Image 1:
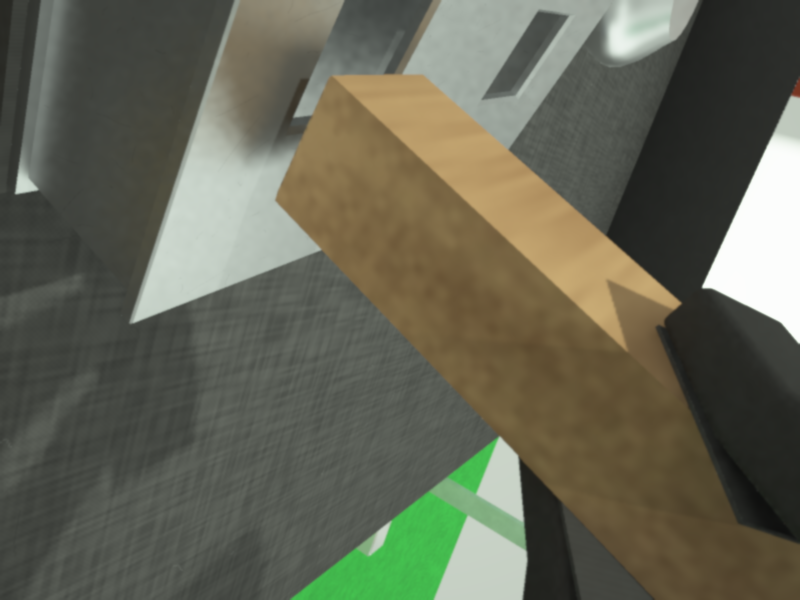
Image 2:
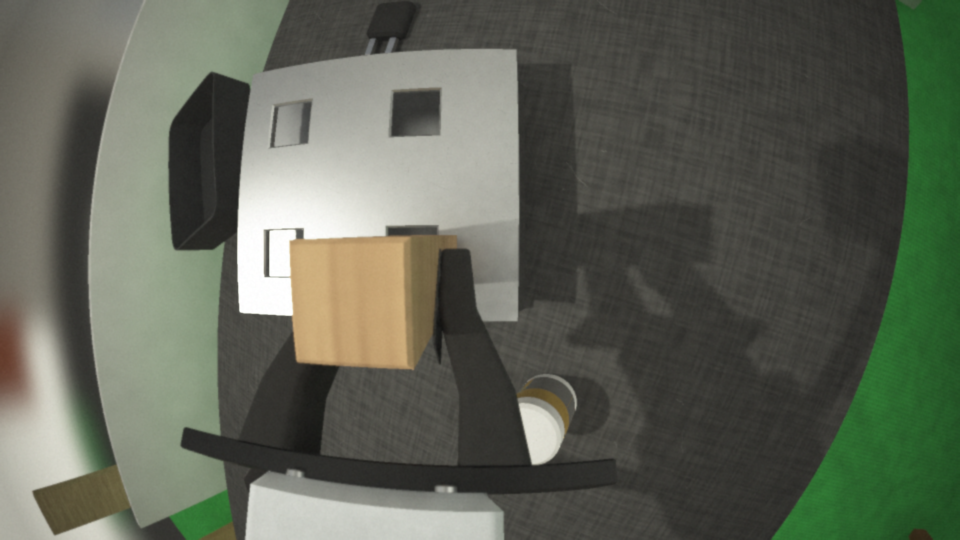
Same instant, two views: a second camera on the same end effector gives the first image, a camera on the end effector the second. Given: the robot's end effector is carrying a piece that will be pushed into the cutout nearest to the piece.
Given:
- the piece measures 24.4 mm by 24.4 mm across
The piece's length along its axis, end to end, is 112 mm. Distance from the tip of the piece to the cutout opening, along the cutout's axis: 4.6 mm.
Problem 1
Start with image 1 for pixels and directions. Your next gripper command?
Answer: Tilt the piece's back end 2° away from the camera, pivoting on its leading end. Move the piece 1.09 cm up in the image and 0.09 cm toward the camera. Then slide it straight in.
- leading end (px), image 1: [346, 132]
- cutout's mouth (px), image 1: [366, 63]
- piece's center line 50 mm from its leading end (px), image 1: [558, 336]
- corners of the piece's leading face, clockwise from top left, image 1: [329, 77], [412, 75], [359, 174], [277, 191]
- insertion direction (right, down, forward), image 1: [-0.70, -0.68, 0.21]
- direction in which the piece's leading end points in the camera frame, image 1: [-0.67, -0.70, 0.25]
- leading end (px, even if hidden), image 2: [431, 260]
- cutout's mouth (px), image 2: [411, 252]
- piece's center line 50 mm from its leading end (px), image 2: [410, 271]
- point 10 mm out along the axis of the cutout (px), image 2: [407, 252]
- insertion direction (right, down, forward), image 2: [0.01, -0.05, 1.00]
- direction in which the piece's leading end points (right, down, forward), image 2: [0.01, -0.09, 1.00]
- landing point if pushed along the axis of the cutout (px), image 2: [432, 260]
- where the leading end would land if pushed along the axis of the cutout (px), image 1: [328, 116]

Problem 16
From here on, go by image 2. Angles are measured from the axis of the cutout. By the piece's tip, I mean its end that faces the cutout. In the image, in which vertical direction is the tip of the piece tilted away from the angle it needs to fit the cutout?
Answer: Up

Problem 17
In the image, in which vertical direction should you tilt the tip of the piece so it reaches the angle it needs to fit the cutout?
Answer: Down
